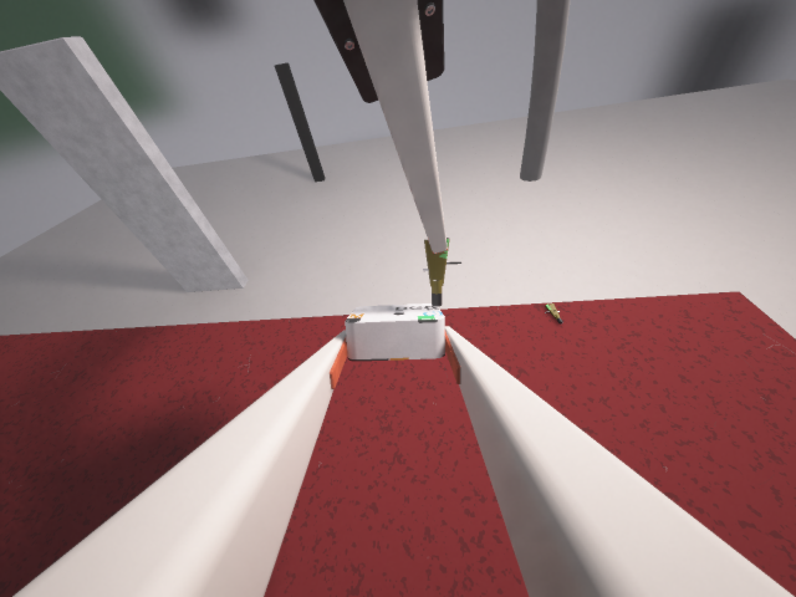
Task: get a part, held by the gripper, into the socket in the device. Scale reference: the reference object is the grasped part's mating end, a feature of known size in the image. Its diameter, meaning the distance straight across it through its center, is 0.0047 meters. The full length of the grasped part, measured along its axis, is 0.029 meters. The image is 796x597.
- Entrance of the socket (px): (398, 313)
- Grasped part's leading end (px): (436, 305)
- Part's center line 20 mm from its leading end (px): (436, 260)
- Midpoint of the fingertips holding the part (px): (440, 252)
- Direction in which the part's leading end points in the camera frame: [0.04, 0.96, 0.29]
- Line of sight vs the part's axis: 72°
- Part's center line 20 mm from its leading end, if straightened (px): (435, 260)
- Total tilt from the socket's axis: 8°
